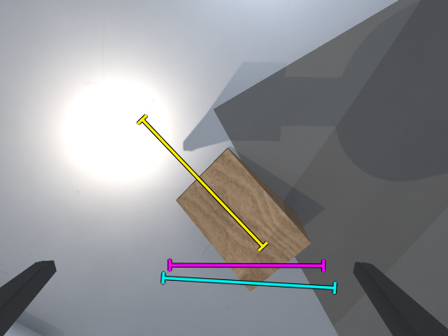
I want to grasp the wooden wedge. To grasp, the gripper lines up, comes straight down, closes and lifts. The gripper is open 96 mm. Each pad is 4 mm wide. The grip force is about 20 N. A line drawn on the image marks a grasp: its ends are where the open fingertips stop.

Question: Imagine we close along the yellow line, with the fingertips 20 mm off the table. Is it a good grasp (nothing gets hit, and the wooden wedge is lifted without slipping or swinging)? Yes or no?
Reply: No
